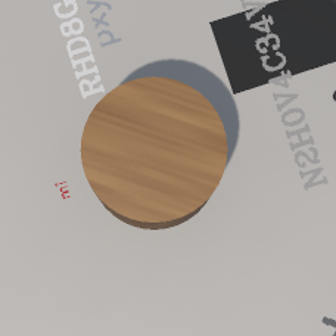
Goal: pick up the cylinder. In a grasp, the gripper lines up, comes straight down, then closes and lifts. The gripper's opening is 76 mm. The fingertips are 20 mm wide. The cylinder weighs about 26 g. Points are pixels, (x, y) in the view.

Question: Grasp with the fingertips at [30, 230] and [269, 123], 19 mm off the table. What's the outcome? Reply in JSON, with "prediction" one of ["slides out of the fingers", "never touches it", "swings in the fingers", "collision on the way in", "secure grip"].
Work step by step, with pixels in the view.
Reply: Way in: clear.
The fingers overlap it by 15 mm from their tips.
Width at the pads: 39 mm
Once gripped, the pads press on it head-on.
Weight: about 26 g
Center of mass: [154, 157], 5 mm horizontally from the middle of where it's gripped
The pads can hold that.
Answer: {"prediction": "secure grip"}
